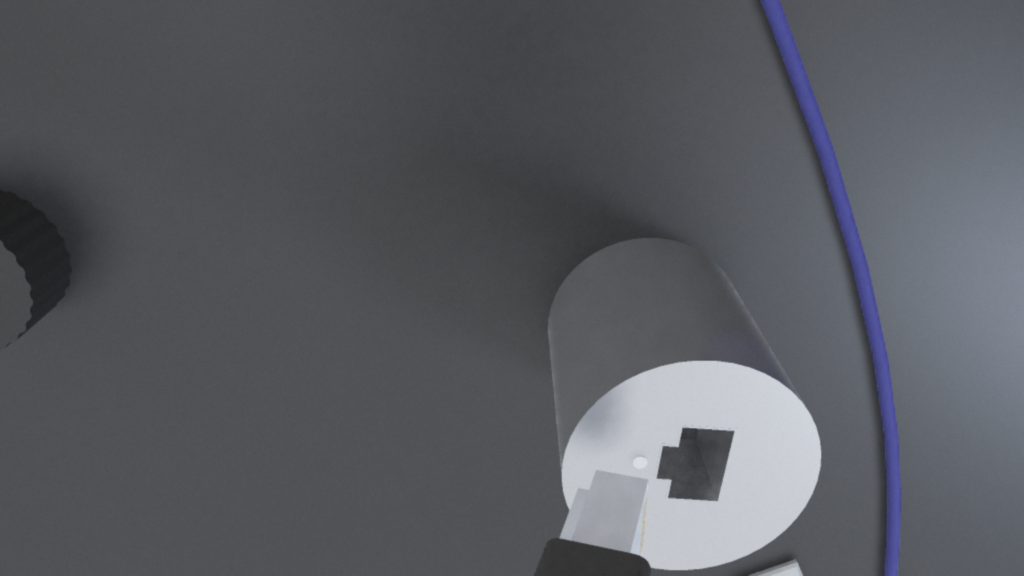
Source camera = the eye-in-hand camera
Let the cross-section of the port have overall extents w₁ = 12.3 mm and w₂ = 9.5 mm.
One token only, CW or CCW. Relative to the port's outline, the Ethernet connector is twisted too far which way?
CCW
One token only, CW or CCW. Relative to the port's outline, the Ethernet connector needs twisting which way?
CW
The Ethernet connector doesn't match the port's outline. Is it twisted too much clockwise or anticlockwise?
anticlockwise
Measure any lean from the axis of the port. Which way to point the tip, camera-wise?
Toward the camera.
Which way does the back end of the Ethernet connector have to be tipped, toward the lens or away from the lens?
Away from the lens
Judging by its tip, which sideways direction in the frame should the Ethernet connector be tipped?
Left
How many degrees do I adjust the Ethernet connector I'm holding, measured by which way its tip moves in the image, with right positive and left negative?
-16°
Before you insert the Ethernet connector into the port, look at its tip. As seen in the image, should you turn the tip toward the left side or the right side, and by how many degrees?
The left side, 16 degrees
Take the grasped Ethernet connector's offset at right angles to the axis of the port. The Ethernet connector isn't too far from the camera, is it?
No, it isn't.
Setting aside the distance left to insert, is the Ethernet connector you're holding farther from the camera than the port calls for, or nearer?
Nearer
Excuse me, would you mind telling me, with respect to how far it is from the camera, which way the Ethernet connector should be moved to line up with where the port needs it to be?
Farther from the camera
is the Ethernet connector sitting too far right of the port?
no
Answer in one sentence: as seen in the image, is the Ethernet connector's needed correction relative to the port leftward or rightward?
Its needed correction is rightward.
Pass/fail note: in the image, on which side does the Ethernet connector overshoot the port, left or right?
Left
